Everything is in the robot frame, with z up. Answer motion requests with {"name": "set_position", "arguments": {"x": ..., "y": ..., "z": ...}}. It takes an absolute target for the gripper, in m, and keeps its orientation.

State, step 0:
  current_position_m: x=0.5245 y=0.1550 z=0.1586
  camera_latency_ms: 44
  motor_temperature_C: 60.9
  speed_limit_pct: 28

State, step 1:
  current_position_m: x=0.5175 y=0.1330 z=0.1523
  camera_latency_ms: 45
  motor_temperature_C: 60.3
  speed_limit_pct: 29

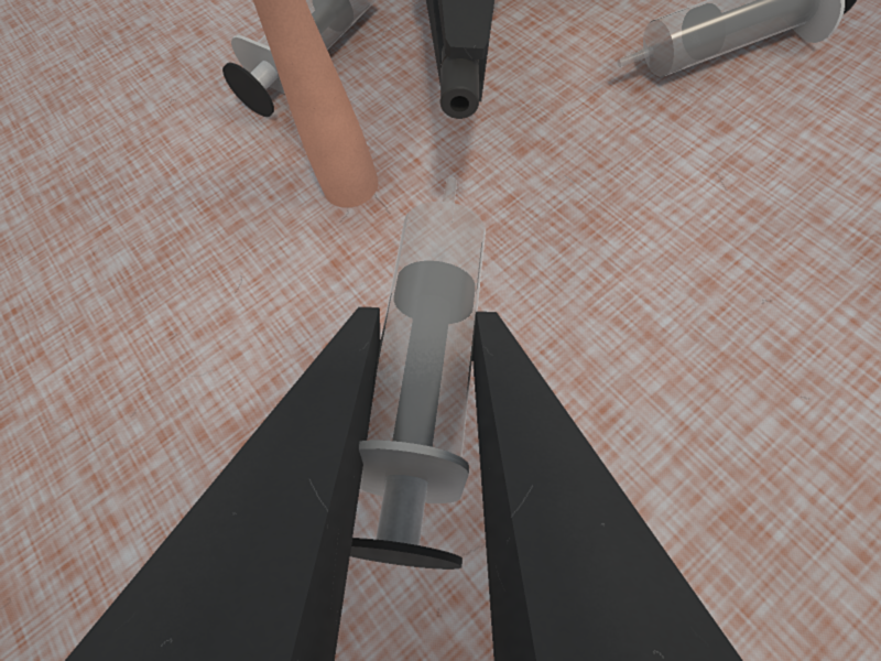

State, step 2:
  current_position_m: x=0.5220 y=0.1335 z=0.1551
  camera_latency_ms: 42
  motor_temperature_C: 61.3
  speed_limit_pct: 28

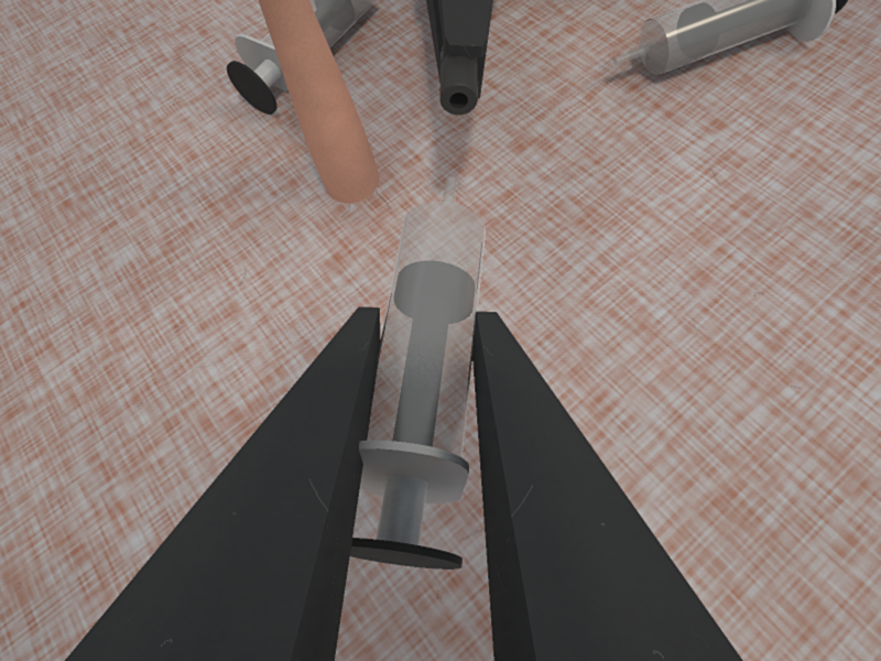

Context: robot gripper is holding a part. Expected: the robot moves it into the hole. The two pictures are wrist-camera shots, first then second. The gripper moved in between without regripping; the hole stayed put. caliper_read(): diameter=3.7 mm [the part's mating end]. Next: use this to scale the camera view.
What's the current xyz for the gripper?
x=0.5220 y=0.1335 z=0.1551
